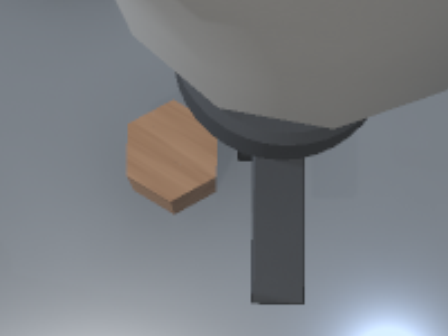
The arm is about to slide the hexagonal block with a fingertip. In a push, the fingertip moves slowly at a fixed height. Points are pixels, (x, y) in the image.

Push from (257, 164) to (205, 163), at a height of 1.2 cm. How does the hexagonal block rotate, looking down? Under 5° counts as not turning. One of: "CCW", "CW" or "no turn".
no turn
